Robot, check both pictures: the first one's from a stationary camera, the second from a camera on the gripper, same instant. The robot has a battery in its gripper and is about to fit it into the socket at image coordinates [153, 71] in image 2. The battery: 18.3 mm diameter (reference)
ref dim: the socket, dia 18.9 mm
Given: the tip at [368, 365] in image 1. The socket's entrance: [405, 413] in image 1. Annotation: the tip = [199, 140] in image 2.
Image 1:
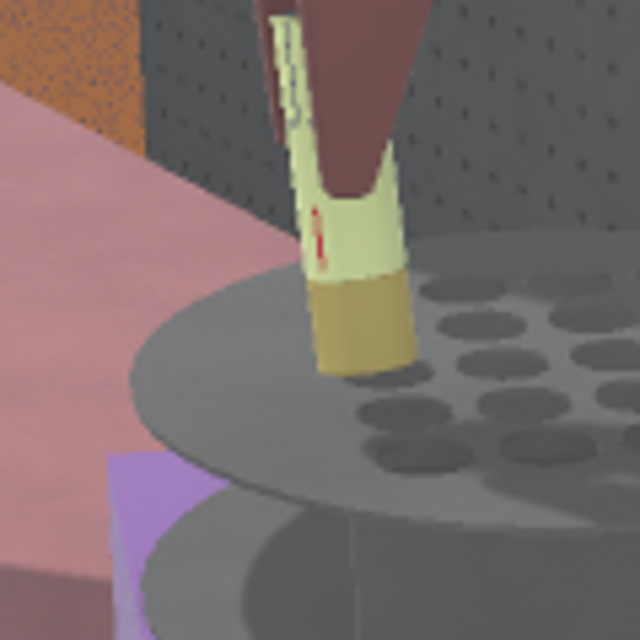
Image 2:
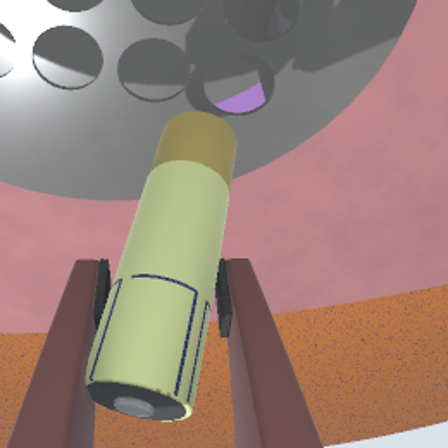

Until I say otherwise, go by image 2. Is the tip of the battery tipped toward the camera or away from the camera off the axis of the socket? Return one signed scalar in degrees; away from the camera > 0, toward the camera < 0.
-3.0
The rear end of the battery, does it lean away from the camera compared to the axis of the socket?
yes
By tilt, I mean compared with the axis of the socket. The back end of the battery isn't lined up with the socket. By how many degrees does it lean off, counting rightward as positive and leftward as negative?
-9.9°
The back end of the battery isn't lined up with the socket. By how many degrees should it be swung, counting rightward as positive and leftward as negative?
+9.9°
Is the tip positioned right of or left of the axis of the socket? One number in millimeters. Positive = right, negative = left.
+11.8
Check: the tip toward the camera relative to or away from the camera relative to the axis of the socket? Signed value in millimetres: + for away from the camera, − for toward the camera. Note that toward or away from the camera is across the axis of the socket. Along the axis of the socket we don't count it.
+10.6
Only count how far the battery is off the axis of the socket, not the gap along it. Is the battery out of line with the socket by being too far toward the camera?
No
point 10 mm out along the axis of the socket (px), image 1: [404, 362]
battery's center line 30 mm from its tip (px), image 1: [347, 203]
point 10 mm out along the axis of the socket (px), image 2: [151, 91]
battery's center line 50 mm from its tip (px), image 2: [154, 324]
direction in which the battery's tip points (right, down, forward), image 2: [0.19, -0.68, 0.71]
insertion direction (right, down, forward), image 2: [0.02, -0.66, 0.75]
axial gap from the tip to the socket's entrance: 14.9 mm
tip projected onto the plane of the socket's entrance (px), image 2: [198, 107]
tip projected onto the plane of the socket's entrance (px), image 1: [370, 441]
